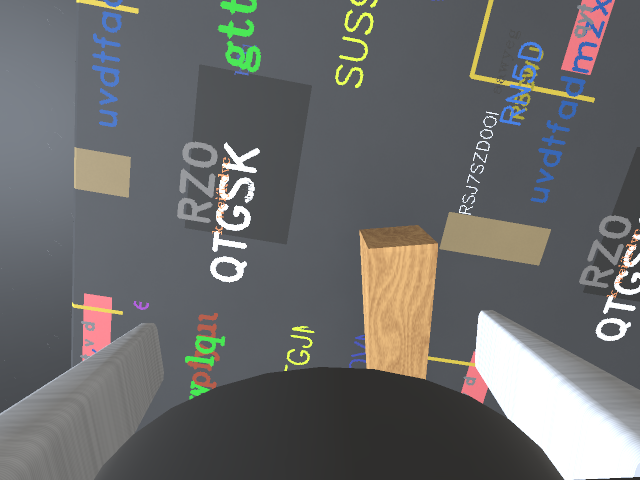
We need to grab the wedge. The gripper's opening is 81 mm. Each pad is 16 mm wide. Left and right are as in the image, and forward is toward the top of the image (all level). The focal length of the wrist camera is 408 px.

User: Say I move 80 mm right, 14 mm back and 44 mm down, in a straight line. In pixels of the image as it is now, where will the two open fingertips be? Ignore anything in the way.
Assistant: (423, 318) and (639, 310)

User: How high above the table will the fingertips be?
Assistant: 53 mm

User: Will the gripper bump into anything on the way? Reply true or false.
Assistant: false

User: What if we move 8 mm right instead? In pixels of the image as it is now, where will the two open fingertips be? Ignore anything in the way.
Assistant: (193, 350) and (508, 338)

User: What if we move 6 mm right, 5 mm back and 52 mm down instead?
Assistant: (226, 291) and (438, 283)

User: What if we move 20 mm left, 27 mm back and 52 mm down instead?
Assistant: (164, 343) and (369, 335)

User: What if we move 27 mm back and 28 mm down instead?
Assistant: (198, 378) and (436, 368)

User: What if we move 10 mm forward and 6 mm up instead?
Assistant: (147, 324) and (490, 312)

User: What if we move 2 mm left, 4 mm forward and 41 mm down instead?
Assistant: (196, 278) and (427, 270)

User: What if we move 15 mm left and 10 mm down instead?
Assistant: (120, 331) and (409, 320)

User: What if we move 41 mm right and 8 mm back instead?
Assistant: (321, 375) and (627, 363)
